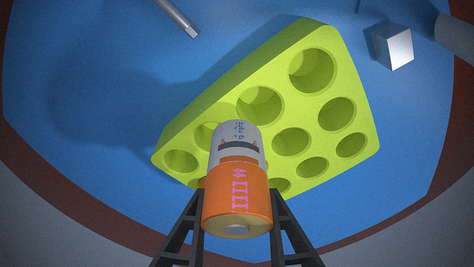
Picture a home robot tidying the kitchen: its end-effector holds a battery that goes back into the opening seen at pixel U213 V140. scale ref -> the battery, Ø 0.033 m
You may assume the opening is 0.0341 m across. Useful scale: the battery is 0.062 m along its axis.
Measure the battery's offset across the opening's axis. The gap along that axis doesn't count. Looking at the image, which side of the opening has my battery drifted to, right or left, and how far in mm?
Right, 17 mm
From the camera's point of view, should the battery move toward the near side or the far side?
Toward the far side.
